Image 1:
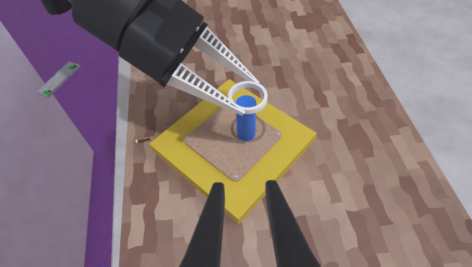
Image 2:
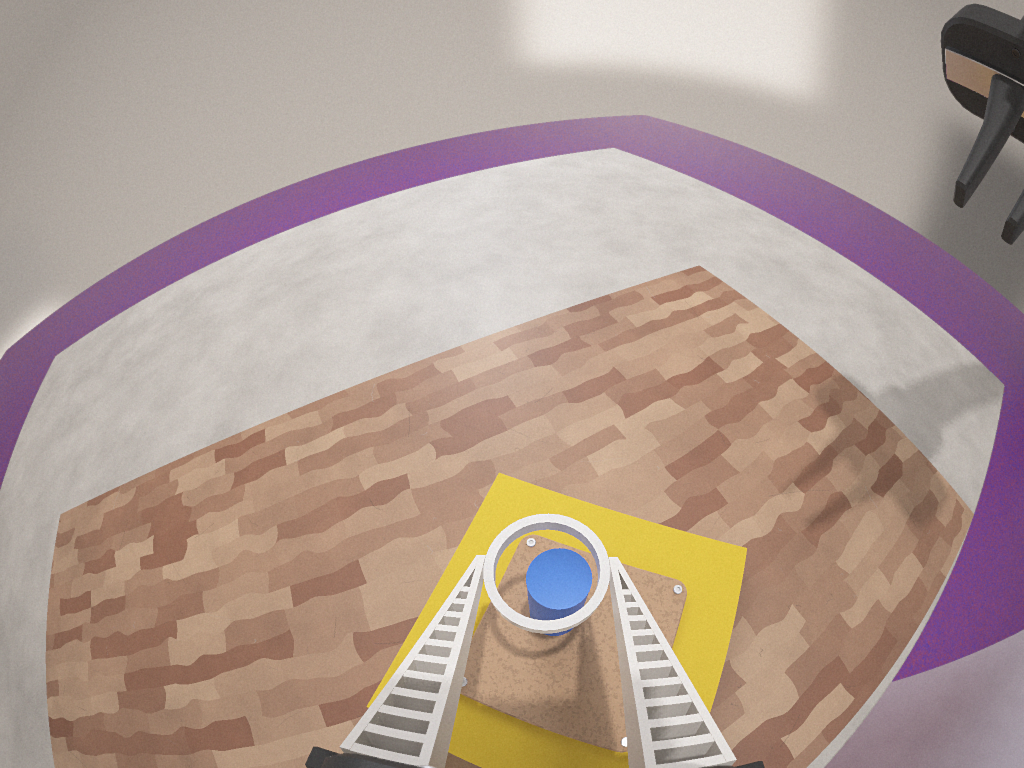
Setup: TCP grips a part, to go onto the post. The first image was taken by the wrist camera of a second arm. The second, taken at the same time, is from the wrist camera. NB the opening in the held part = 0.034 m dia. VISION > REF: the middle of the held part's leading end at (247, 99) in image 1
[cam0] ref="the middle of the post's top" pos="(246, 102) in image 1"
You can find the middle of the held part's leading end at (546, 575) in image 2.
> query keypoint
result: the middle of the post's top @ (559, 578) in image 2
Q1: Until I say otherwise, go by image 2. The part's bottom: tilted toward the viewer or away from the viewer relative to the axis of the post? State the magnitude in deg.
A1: 0 degrees

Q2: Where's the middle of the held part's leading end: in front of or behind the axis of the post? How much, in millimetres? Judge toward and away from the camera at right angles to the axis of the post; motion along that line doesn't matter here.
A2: 0 mm
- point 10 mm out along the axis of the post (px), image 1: (245, 96)
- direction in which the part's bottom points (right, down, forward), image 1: [0.03, 0.59, 0.81]
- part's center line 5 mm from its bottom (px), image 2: (546, 570)
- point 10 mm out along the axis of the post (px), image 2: (560, 568)
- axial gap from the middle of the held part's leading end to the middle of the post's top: 1 mm
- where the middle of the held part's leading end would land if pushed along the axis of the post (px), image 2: (546, 576)
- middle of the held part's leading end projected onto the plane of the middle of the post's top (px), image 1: (247, 100)

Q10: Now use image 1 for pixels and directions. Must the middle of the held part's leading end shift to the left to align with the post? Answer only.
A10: yes

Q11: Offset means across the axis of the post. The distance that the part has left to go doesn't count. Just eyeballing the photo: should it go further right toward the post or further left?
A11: It should go further left.
